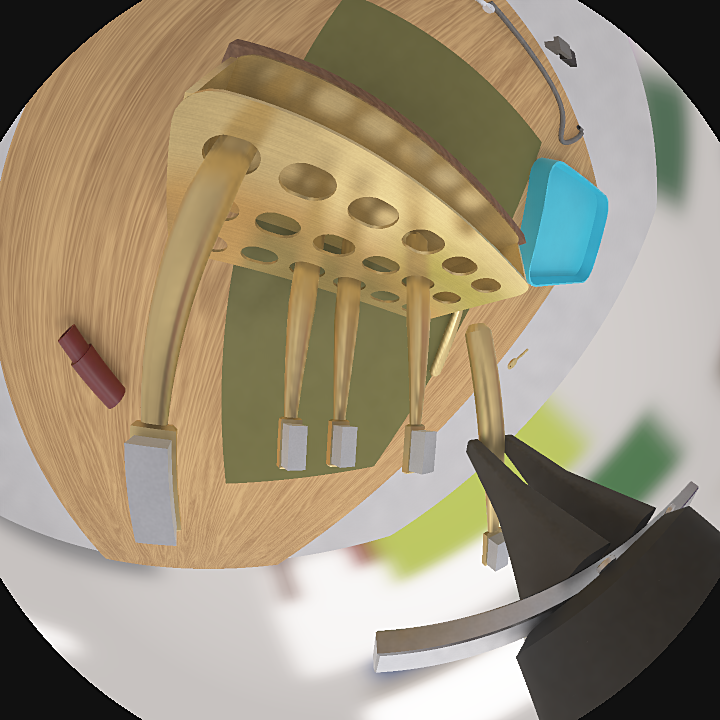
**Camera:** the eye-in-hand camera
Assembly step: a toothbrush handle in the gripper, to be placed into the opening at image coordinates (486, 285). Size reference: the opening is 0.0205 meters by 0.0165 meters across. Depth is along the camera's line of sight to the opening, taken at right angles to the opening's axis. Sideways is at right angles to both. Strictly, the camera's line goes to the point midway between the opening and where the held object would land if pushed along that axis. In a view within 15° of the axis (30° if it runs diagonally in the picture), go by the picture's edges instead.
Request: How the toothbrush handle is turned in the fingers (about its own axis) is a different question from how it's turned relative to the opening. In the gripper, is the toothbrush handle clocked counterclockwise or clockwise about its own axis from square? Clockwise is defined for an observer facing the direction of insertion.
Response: clockwise

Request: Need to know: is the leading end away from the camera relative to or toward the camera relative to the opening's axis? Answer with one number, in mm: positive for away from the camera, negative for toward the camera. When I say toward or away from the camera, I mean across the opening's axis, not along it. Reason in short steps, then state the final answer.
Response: Leading end at x=476, y=324, opening at x=486, y=285
Gap along the axis ≈ 28.4 mm
Pushed straight in, it lands at x=472, y=274
Its miss has a component of 12.7 px toward the camera
Scale that way ≈ 0.81 px/mm
Offset = 12.7 / 0.81 = 15.7 mm
Final answer: -15.7

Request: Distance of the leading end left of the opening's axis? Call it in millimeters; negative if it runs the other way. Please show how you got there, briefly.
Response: Leading end at x=476, y=324, opening at x=486, y=285
Gap along the axis ≈ 28.4 mm
Pushed straight in, it lands at x=472, y=274
Its miss has a component of 12.3 px left
Scale that way ≈ 1.73 px/mm
Offset = 12.3 / 1.73 = 7.1 mm
Final answer: +7.1

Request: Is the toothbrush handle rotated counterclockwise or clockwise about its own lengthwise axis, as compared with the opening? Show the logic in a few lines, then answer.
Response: Across its leading end, its midline runs from x=469, y=325 to x=483, y=323
Matched to the opening, that would run from x=472, y=324 to x=480, y=324
So it's rolled about 25° counterclockwise
Final answer: counterclockwise

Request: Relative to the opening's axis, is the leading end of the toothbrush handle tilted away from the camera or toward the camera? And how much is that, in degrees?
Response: 10 deg toward

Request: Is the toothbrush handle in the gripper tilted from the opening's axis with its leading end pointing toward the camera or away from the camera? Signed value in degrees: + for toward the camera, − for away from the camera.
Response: +10

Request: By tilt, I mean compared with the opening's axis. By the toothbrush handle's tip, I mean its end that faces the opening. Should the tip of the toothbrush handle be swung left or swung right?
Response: It should be swung right.

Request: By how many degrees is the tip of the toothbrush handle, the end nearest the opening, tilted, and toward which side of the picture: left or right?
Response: 8° to the left

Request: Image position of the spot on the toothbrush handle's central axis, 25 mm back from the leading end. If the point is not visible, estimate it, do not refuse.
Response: x=485, y=374

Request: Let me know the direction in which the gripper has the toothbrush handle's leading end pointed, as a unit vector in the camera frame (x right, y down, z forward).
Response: [-0.14, -0.99, 0.08]

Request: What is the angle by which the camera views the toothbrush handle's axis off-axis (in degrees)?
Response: 82

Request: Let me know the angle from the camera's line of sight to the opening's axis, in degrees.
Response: 64

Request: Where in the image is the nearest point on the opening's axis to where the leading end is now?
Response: x=490, y=332

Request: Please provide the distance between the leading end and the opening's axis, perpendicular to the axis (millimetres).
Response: 17.2
